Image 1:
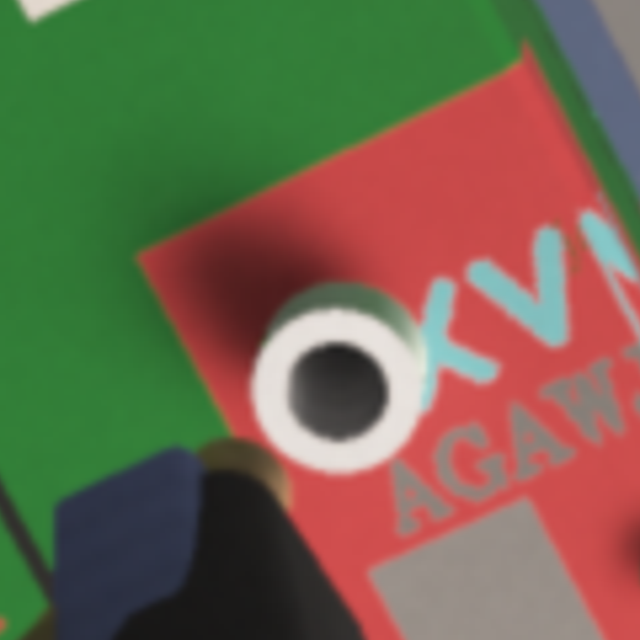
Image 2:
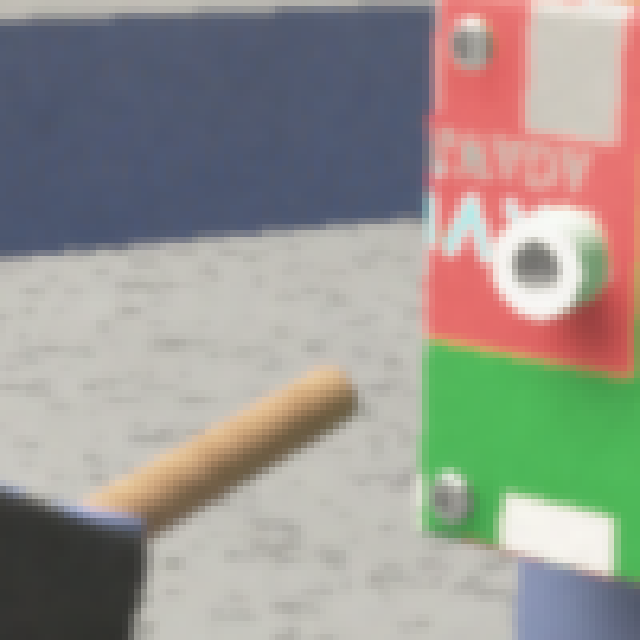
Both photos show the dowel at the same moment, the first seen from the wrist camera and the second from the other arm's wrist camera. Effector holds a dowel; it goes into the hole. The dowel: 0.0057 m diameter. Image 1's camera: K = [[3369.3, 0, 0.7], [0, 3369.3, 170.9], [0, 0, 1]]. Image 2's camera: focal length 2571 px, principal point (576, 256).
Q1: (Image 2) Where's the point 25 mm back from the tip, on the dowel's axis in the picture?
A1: (158, 498)

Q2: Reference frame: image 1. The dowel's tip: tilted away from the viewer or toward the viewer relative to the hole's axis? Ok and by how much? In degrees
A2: Can't tell exactly from this view: probably between 31° toward and 15° away. I'd look again from closer, or from another side.

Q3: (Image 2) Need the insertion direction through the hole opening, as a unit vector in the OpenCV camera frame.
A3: [0.49, -0.17, 0.85]

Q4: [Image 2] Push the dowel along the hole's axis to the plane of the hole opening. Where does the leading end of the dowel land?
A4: (532, 321)

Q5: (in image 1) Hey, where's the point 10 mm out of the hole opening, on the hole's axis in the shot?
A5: (325, 440)

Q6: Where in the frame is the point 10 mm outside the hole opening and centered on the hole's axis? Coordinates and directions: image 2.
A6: (484, 285)

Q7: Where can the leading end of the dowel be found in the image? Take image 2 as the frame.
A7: (333, 396)

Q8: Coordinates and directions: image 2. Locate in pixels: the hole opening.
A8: (535, 267)

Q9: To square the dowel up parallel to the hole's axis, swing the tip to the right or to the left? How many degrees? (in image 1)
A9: Can't tell exactly from this view: probably between 44° left and 2° right. A closer look or another angle would help.

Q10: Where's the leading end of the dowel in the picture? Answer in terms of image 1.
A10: (233, 493)

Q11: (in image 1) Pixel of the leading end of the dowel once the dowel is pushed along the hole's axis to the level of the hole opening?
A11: (293, 308)

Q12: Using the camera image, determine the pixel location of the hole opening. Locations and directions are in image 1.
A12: (337, 391)

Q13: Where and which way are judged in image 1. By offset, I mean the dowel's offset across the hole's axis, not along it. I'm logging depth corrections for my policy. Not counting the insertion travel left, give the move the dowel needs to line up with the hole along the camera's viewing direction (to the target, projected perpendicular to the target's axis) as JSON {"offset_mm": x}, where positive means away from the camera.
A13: {"offset_mm": 4.2}

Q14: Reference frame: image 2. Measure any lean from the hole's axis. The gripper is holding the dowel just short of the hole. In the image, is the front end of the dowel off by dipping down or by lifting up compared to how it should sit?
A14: up
